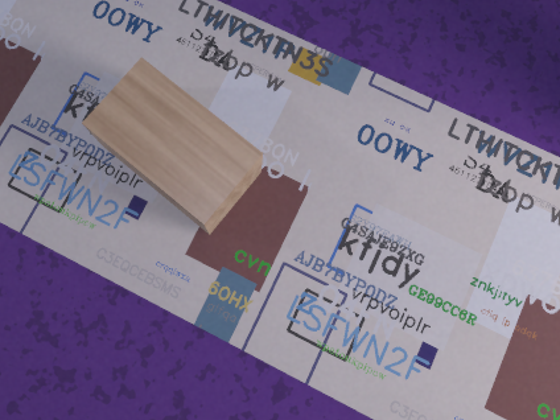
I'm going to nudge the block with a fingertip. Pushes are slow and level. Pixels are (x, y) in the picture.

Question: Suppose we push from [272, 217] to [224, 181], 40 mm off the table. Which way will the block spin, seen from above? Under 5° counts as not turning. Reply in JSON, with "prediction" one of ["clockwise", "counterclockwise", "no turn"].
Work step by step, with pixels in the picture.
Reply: In the picture, it goes mostly left.
The center of mass is at [176, 149]. Projected to the push's height, it's at [175, 145].
The push's line passes through the center of mass.
Pushing left, through the center of mass, slides it with almost no turn.
Answer: {"prediction": "no turn"}
